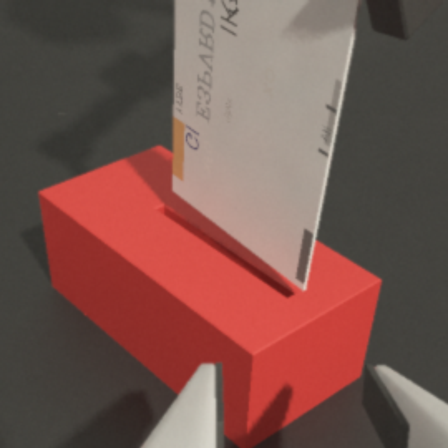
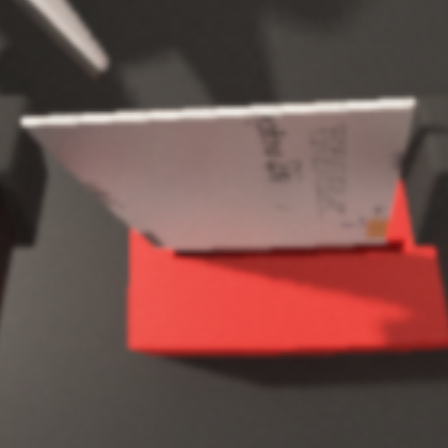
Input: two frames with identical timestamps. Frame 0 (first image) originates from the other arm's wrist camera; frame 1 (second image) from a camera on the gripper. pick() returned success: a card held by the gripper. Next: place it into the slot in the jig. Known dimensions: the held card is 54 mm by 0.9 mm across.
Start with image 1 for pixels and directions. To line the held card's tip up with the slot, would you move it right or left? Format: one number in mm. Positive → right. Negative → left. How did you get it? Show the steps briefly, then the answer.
Lower end at (235, 237), slot at (221, 247)
Gap along the axis ≈ 6.0 mm
Pushed straight in, it lands at (234, 255)
Its miss has a component of 13.2 px right
Scale that way ≈ 3.54 px/mm
Offset = 13.2 / 3.54 = 3.7 mm
Answer: -3.7
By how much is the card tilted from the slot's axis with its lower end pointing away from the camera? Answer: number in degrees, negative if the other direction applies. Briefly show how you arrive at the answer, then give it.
Lower end at (235, 237)
50 mm back along its center line: (251, 60)
If it were straight, that would be at (245, 52)
The difference has a component of 7.4 px towards the camera
At about 1.76 px/mm, that's 7.4 / 1.76 = 4.2 mm
Its tail end leans asin(4.2 / 50) = 5° that way, so its lower end points away from the camera
Answer: 5
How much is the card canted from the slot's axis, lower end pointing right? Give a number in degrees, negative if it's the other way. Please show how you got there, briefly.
Lower end at (235, 237)
50 mm back along its center line: (251, 60)
If it were straight, that would be at (245, 52)
The difference has a component of 6.8 px right
At about 4.4 px/mm, that's 6.8 / 4.4 = 1.5 mm
Its tail end leans asin(1.5 / 50) = 2° that way, so its lower end points left
Answer: -2
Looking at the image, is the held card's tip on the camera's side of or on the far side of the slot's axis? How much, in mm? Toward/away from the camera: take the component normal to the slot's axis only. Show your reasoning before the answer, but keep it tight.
Lower end at (235, 237), slot at (221, 247)
Gap along the axis ≈ 6.0 mm
Pushed straight in, it lands at (234, 255)
Its miss has a component of 7.9 px towards the camera
Scale that way ≈ 2.05 px/mm
Offset = 7.9 / 2.05 = 3.9 mm
Answer: Camera's side, 3.9 mm
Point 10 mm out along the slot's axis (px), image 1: (222, 216)
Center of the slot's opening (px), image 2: (291, 249)
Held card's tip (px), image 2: (268, 245)
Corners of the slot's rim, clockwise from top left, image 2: (174, 244), (406, 238), (407, 251), (174, 257)
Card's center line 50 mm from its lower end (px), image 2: (243, 186)
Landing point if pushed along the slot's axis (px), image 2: (269, 249)
